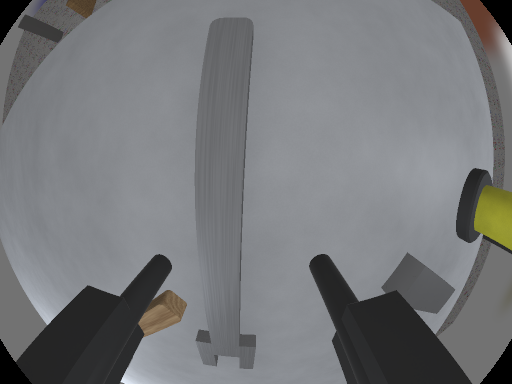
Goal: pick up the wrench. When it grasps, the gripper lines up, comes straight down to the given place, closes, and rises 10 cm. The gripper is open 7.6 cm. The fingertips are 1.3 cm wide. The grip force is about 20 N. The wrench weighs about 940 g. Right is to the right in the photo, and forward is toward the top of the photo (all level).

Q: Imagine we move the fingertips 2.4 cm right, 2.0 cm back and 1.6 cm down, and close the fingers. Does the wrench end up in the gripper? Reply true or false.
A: false

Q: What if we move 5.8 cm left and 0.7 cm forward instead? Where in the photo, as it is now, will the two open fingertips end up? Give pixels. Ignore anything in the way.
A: [100, 242] and [200, 253]

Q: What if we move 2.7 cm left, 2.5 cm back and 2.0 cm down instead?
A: [157, 272] and [257, 278]

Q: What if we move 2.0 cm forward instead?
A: [166, 232] and [312, 231]
